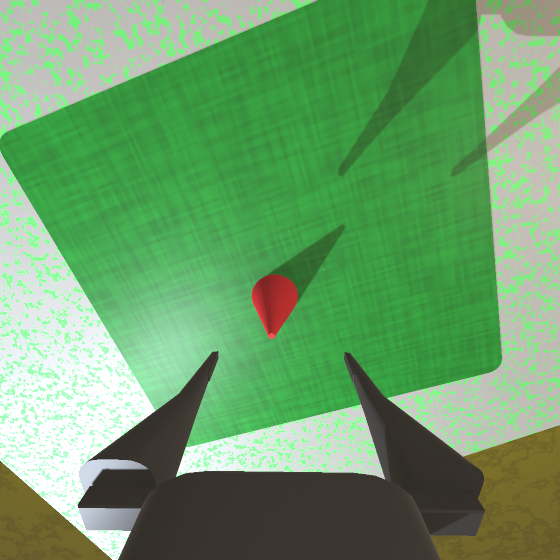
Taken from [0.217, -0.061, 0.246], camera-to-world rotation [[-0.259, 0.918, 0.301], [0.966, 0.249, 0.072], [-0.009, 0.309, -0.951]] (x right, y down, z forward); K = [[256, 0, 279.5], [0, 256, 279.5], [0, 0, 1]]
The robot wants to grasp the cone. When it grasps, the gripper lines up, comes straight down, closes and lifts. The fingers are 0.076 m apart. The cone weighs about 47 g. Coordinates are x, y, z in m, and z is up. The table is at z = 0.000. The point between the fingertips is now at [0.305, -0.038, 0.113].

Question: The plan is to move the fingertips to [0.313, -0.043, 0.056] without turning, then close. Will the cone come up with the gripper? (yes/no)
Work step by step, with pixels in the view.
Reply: Open fingertips: [227, 321] and [319, 322]
Their height above the table: 0.056 m
Way in: clear.
The fingers overlap it by 0.023 m from their tips.
Width at the pads: 0.016 m
Once gripped, the pads press on it about 15° from head-on.
Weight: about 47 g
Center of mass: [274, 305], 0.000 m horizontally from the middle of where it's gripped
The pads can hold that.
Answer: yes
